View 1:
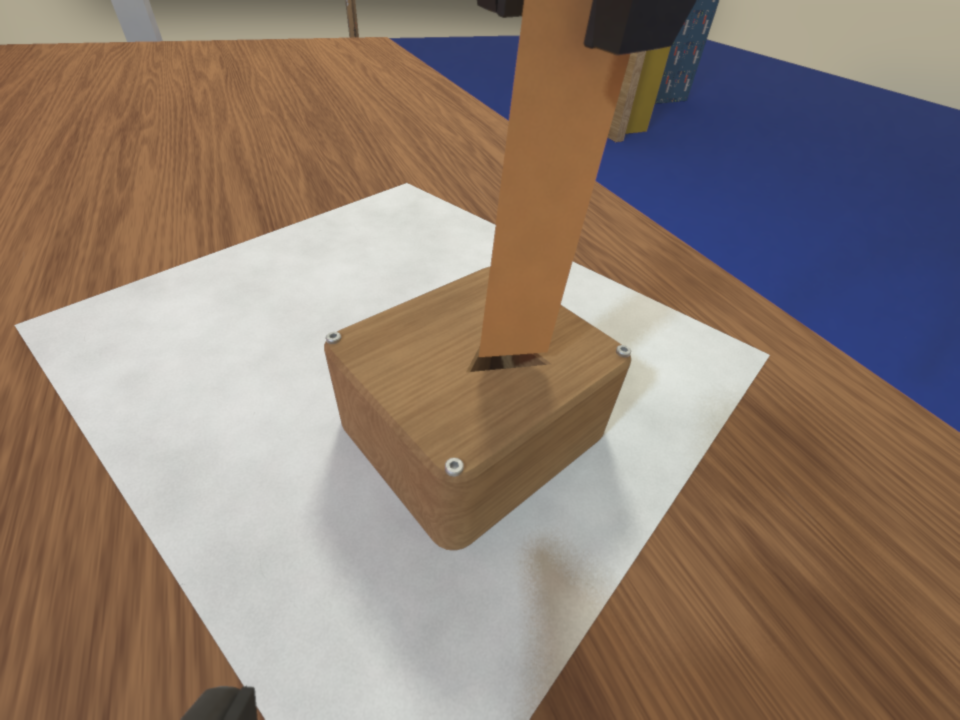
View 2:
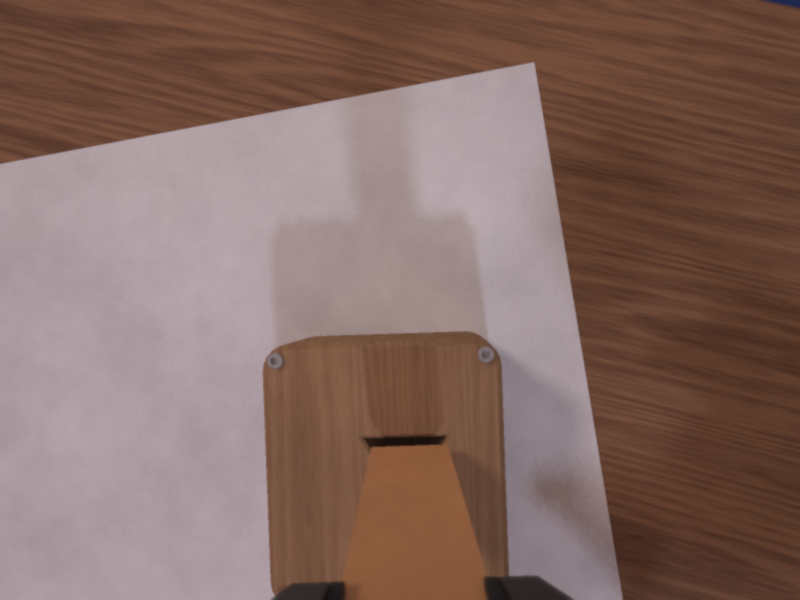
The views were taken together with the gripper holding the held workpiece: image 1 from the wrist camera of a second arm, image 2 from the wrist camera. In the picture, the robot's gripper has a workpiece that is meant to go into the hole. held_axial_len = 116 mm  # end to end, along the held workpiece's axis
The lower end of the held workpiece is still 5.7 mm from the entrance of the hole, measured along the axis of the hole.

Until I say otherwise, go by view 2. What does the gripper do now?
Tilt the workpiece's back end 3° left, pivoting on its tip. Move the workpiece 2 mm left. Then slide it straight in.
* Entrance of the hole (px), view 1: x=503, y=351
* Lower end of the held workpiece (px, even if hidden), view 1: x=508, y=342
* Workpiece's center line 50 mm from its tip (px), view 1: x=531, y=220
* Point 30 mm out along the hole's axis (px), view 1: x=511, y=285
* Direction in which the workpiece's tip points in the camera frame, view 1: [-0.09, 0.69, 0.72]
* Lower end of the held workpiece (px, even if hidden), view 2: x=410, y=466
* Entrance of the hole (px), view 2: x=405, y=461
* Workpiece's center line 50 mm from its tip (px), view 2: x=412, y=524
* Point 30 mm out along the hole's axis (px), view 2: x=399, y=490
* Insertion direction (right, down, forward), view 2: [0.07, -0.01, 1.00]
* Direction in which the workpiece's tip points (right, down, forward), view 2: [0.01, -0.01, 1.00]
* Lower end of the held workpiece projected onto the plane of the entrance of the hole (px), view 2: x=411, y=462
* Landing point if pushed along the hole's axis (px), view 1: x=506, y=354
